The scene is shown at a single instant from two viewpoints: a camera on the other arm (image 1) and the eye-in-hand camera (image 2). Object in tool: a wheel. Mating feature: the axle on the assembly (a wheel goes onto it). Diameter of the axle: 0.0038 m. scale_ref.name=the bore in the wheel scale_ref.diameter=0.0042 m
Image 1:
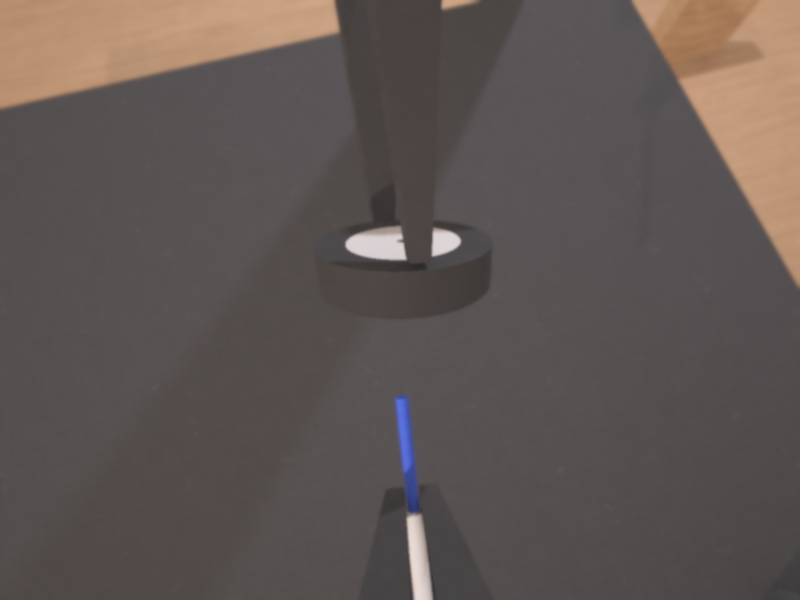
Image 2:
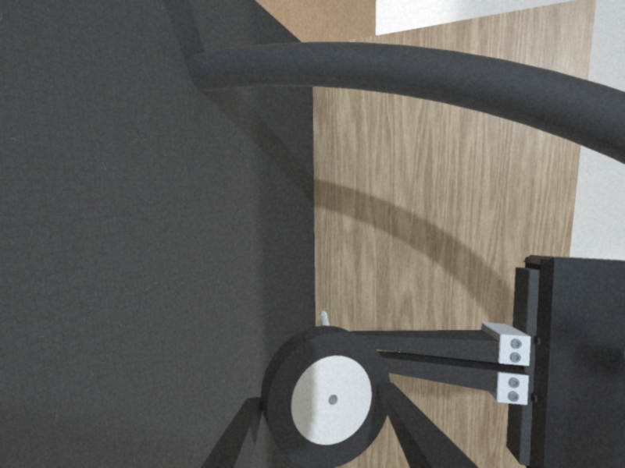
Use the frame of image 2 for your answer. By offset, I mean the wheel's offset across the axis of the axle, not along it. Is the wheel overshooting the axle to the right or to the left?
left
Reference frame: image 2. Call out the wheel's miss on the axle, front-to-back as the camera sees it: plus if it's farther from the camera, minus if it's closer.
-7 mm
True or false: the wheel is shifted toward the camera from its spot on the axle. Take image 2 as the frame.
True
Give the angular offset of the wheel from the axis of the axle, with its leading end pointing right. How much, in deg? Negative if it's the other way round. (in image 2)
-18
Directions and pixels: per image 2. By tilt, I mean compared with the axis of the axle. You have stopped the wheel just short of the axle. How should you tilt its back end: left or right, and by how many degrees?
Left, 18°
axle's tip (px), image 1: (402, 397)
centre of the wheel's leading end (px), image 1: (404, 282)
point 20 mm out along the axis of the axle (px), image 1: (395, 334)
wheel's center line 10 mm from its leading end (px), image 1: (403, 252)
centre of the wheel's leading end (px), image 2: (321, 386)
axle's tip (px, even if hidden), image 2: (335, 367)
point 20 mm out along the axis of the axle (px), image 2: (339, 383)
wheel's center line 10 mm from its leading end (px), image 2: (329, 395)
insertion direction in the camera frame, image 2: [-0.02, 0.00, 1.00]
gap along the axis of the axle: 35 mm
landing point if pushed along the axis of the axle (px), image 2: (318, 358)
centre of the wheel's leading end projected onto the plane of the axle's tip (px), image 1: (414, 385)
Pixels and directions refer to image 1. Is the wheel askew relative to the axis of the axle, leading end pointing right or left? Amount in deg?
3° left
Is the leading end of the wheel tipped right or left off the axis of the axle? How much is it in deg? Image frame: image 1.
3° left
